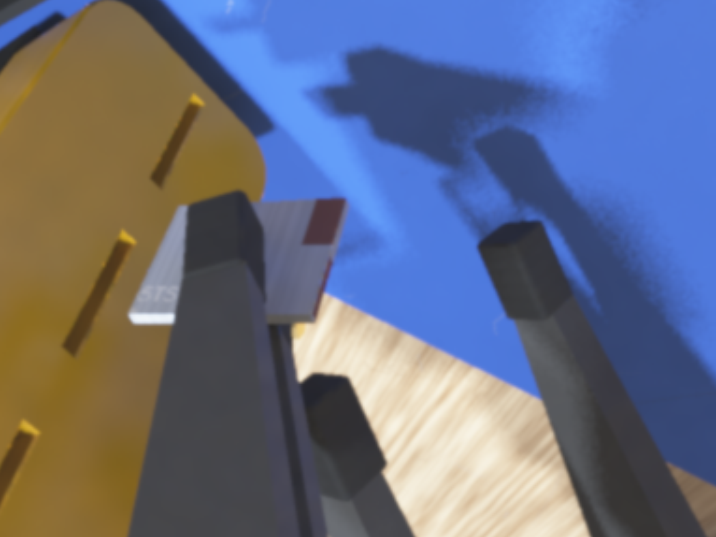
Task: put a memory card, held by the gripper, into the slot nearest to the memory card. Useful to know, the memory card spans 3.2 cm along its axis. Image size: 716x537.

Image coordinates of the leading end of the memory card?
(156,261)
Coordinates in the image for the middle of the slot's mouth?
(100,291)
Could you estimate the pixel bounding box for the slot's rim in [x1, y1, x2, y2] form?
[64, 232, 133, 356]
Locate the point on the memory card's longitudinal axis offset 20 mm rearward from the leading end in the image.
(262,258)
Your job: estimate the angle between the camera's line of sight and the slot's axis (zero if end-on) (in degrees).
40
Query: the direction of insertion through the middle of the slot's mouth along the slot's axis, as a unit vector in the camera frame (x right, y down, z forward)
[-0.71, 0.36, 0.61]
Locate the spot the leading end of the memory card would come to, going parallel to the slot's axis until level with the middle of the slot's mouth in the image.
(118,276)
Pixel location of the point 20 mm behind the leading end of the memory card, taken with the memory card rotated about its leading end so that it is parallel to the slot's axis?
(240,229)
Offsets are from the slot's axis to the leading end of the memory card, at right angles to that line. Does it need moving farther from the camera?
No.
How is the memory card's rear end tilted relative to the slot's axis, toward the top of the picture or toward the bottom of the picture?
down
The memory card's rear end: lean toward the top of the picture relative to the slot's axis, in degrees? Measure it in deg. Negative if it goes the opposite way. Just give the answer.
-16
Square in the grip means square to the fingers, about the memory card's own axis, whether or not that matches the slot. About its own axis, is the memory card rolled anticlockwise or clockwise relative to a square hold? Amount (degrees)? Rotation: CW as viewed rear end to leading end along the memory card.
0 degrees
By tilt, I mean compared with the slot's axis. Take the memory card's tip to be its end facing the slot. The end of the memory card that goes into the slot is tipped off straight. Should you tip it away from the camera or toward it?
away
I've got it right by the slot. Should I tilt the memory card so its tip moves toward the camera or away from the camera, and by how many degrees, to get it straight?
Tip away from the camera, 12°
